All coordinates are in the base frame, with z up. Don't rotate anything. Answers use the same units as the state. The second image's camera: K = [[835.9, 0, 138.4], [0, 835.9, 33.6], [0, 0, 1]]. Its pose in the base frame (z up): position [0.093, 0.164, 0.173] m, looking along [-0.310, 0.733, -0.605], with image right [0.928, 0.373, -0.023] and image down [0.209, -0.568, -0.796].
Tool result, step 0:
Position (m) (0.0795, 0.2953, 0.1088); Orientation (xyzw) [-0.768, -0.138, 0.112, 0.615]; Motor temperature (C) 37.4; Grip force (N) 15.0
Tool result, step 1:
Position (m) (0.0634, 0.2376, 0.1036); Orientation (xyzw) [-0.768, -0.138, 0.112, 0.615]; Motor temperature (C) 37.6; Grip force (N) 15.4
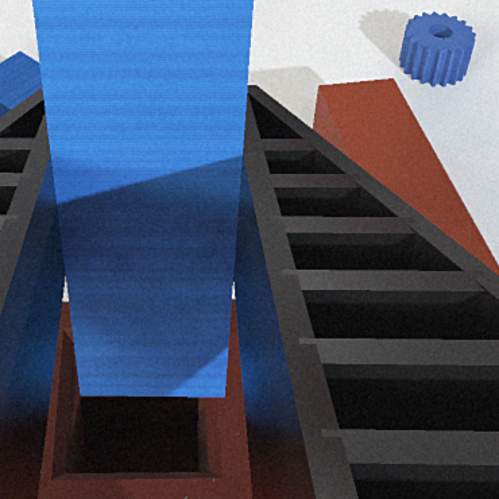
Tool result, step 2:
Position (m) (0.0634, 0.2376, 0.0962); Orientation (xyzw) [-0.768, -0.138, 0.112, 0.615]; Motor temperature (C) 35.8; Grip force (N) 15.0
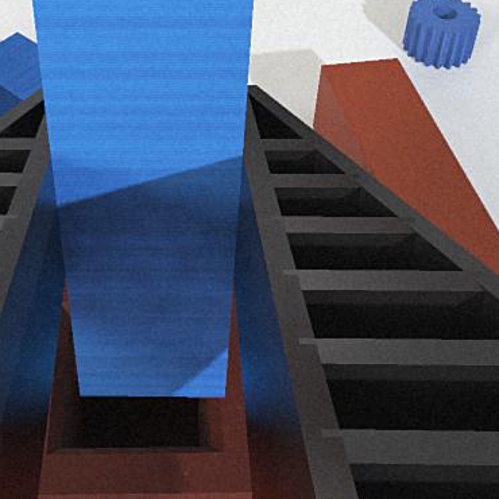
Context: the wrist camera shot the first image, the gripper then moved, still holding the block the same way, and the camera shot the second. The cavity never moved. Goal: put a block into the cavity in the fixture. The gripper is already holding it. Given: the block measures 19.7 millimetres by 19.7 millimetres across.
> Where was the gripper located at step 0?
(0.0795, 0.2953, 0.1088)
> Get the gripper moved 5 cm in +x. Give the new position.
(0.1134, 0.2376, 0.0962)
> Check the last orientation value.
[-0.768, -0.138, 0.112, 0.615]
